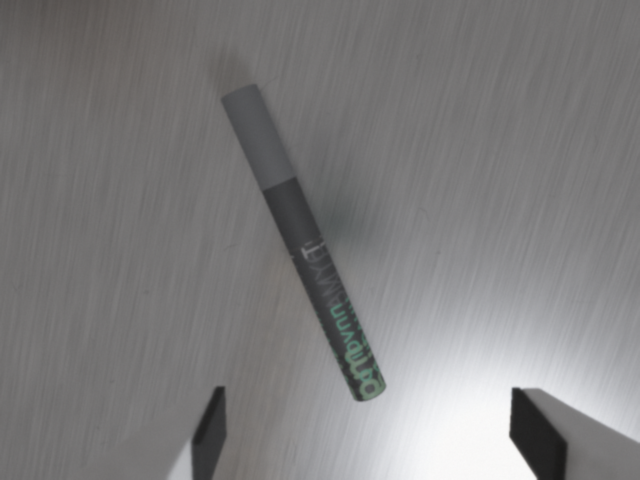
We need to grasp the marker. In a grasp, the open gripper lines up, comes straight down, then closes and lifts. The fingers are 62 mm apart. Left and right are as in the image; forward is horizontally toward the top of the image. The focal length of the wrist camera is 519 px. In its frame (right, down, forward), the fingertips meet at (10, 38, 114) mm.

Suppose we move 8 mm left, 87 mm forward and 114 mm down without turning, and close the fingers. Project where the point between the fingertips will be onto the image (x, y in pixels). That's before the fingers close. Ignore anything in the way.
(327, 78)

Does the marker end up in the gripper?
No

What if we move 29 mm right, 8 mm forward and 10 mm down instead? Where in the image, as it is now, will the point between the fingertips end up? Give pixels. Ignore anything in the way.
(488, 358)

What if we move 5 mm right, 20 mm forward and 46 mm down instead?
(373, 276)
